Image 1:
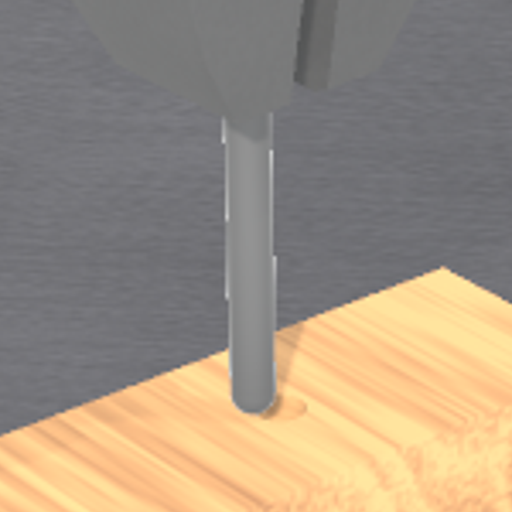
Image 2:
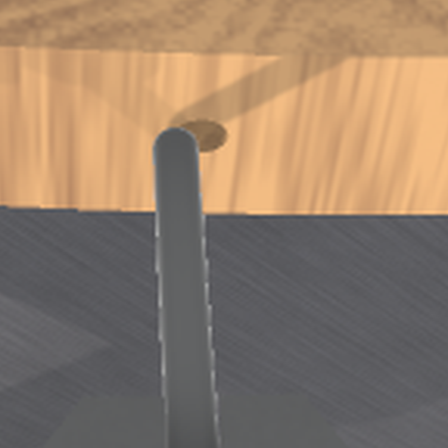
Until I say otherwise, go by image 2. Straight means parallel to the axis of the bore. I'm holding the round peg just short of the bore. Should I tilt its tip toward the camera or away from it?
Toward the camera.
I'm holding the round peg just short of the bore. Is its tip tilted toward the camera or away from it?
Away from the camera.
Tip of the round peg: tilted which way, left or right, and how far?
2° to the left
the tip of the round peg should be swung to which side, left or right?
right
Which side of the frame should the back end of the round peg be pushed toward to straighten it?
Left
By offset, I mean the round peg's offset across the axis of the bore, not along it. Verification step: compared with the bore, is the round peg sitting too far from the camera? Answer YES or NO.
NO
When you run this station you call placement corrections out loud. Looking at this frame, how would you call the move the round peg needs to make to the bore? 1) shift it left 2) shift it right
2
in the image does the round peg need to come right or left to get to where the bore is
right
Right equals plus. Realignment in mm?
2.3 mm
